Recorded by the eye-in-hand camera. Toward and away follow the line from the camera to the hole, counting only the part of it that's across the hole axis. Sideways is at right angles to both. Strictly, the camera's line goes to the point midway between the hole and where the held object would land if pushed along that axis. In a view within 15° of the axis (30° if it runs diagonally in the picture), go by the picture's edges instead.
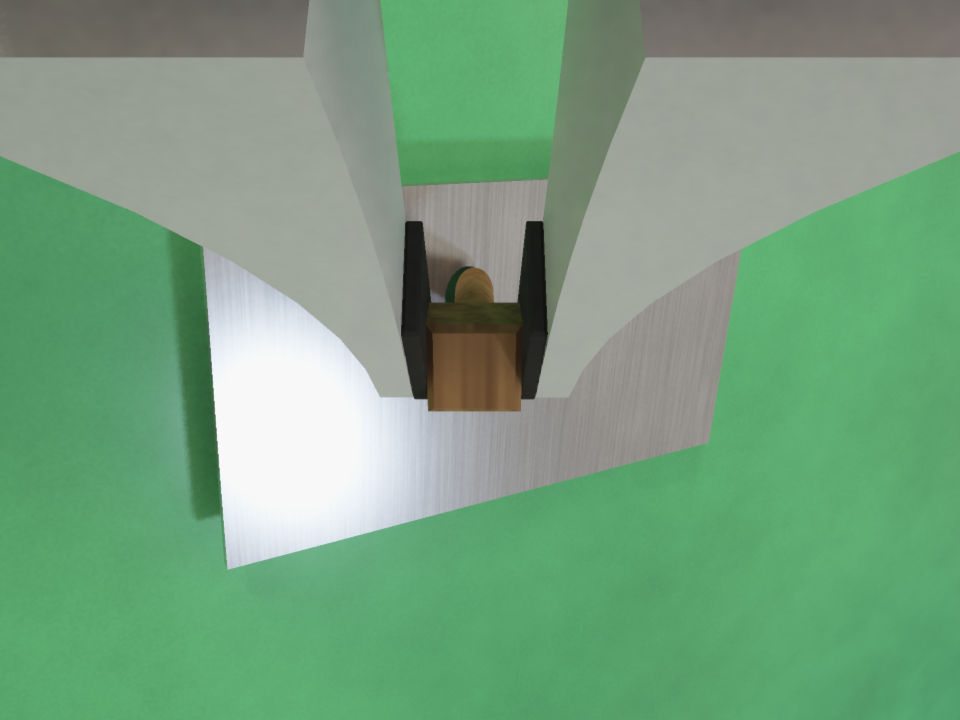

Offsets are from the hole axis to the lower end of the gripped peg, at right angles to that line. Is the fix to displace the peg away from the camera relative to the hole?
Yes
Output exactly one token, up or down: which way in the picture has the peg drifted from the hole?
up
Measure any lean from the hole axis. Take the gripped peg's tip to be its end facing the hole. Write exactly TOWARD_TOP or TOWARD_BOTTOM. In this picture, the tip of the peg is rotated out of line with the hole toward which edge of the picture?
TOWARD_TOP
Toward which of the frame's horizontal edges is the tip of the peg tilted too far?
Toward the top edge
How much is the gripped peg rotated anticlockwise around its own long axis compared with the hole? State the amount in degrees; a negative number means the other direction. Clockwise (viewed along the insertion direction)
+3
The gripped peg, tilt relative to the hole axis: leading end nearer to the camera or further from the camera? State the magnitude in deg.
25 deg further
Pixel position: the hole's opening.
(466, 296)
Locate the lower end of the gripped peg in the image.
(474, 293)
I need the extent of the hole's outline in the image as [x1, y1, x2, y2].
[446, 267, 485, 324]
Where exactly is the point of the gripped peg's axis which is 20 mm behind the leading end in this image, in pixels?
(474, 331)
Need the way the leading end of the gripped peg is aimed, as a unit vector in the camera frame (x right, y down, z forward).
[0.00, -0.38, 0.93]
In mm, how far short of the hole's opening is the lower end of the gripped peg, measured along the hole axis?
3 mm
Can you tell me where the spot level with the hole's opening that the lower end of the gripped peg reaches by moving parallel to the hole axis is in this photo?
(466, 288)
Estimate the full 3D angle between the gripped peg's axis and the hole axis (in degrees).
29
